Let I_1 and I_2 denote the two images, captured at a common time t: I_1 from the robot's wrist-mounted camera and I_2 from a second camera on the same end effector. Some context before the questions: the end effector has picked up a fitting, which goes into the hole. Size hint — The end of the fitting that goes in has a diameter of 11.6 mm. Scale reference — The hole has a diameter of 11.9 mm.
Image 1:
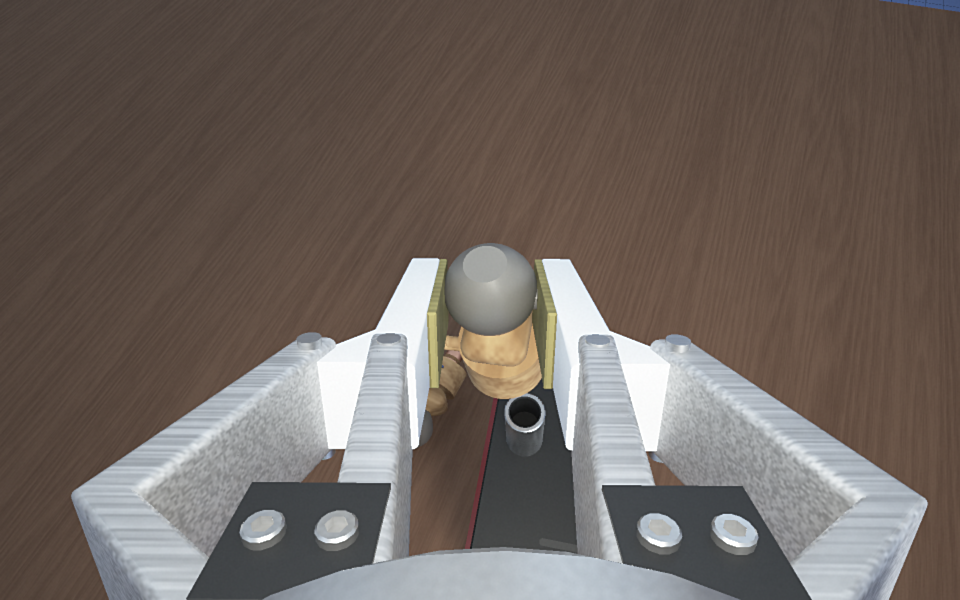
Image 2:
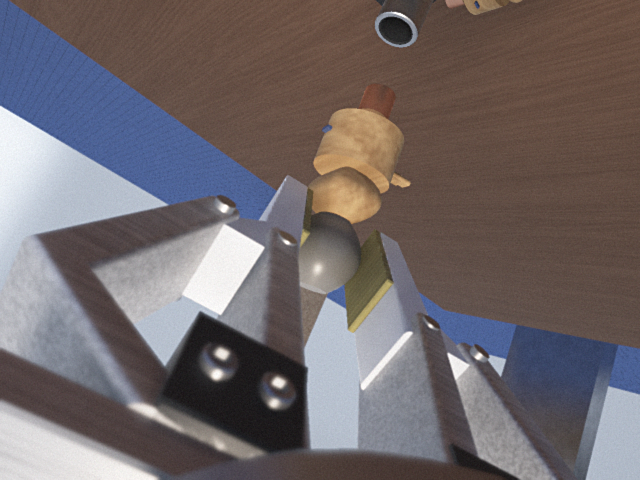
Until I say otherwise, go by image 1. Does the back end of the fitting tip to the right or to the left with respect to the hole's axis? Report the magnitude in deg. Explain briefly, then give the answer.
Leading end at (509, 379)
50 mm back along its center line: (495, 313)
If it were straight, that would be at (506, 313)
The difference has a component of 11.2 px to the left
At about 3.41 px/mm, that's 11.2 / 3.41 = 3.3 mm
Its back end leans asin(3.3 / 50) = 4° that way, so its leading end points to the right
Answer: 4° left
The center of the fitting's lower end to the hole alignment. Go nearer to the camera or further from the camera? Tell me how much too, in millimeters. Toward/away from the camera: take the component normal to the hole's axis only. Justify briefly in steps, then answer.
Image 1: leading end at (509, 379), hole at (524, 411)
Image 2: leading end at (380, 93), hole at (395, 31)
Let g be the gap along the axis, d the offset away from image 1's camera, and s the offset to the right in image 1
s ≈ -5.6 mm
In image 1 it looks 11.4 mm out along the axis: 0.33 g + 0.94 d + 0.04 s = 11.4
In image 2 it looks 20.5 mm out along the axis: 0.76 g + 0.64 d - 0.13 s = 20.5
Solving: g = 22.2 mm, d = 4.6 mm
Answer: 4.6 mm nearer
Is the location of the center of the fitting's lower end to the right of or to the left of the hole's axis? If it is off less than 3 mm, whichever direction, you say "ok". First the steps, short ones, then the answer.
Leading end at (509, 379), hole at (524, 411)
Gap along the axis ≈ 22.2 mm
Pushed straight in, it lands at (510, 401)
Its miss has a component of 13.9 px to the left
Scale that way ≈ 2.49 px/mm
Offset = 13.9 / 2.49 = 5.6 mm
Answer: Left
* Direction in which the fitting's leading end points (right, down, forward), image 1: [0.13, 0.51, 0.85]
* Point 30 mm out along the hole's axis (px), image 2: (365, 97)
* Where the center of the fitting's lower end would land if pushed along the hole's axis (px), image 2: (402, 45)
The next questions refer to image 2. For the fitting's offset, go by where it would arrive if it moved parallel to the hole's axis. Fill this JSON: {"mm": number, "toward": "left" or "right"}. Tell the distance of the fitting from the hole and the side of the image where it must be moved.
{"mm": 4.5, "toward": "left"}
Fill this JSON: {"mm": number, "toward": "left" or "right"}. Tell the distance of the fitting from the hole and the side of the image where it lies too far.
{"mm": 4.5, "toward": "right"}
